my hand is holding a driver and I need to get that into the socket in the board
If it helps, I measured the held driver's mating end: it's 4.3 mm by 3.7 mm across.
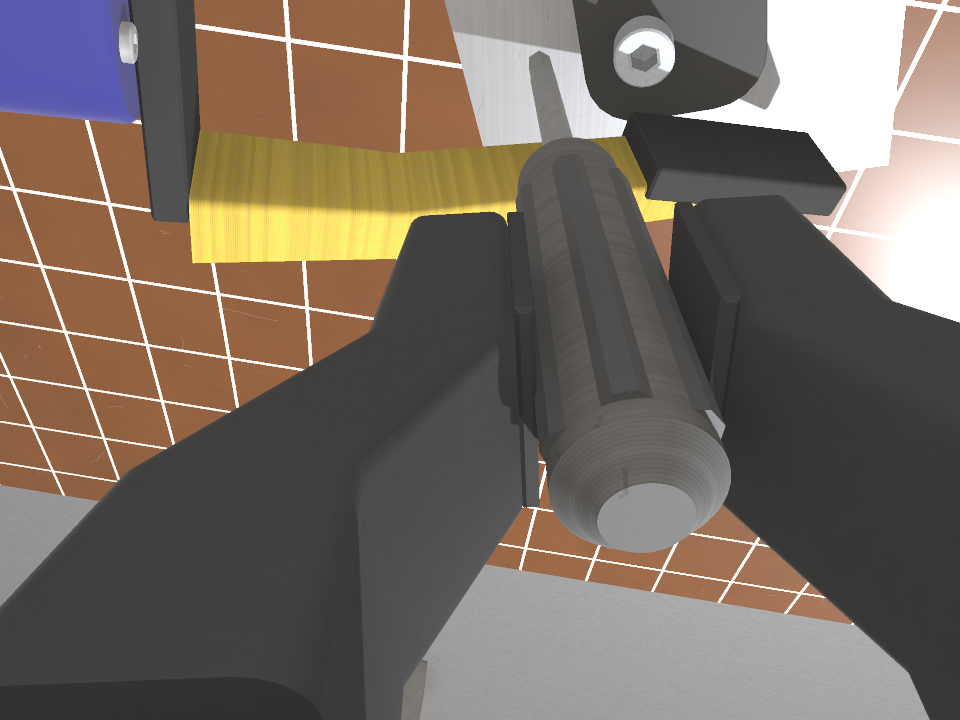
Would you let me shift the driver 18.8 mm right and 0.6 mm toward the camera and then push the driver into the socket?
No. Swing the driver's tail end 8° left and 9° away from the camera, pivoting on its tip. Turn it 10° counterclockwise, as seen from its tail end. Then make that move, and guide it straight in.

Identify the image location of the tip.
[539, 62]

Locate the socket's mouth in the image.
[644, 59]

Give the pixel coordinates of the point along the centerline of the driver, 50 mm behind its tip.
[563, 165]

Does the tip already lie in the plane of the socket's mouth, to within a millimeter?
yes

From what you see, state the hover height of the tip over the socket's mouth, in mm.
0.5 mm

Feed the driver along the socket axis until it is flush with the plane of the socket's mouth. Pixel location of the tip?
[539, 61]

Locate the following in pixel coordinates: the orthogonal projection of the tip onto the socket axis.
[644, 60]
